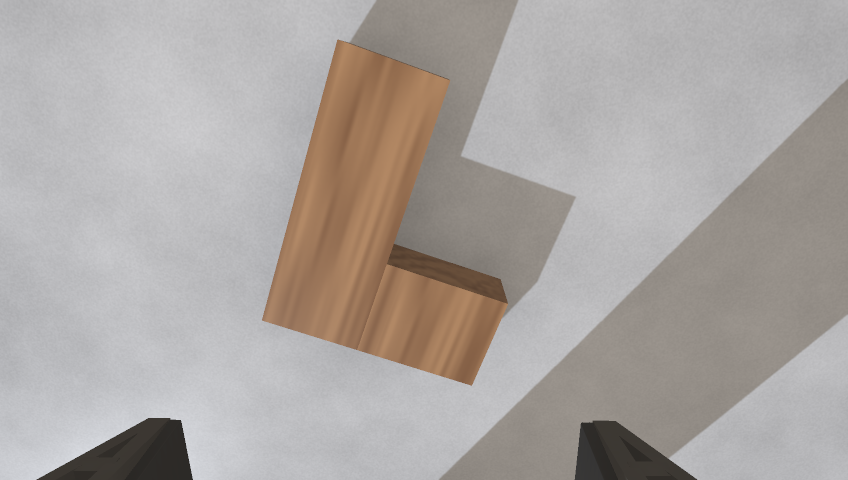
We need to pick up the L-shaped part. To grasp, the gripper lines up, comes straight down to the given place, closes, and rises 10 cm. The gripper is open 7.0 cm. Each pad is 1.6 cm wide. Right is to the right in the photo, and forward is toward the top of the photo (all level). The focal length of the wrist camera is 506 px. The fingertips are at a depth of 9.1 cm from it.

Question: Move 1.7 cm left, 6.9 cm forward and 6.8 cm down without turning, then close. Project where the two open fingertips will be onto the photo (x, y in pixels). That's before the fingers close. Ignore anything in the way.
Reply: (205, 61) and (467, 58)

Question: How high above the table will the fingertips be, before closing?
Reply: 0.3 cm

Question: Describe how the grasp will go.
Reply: It's held firmly, and lifts cleanly.
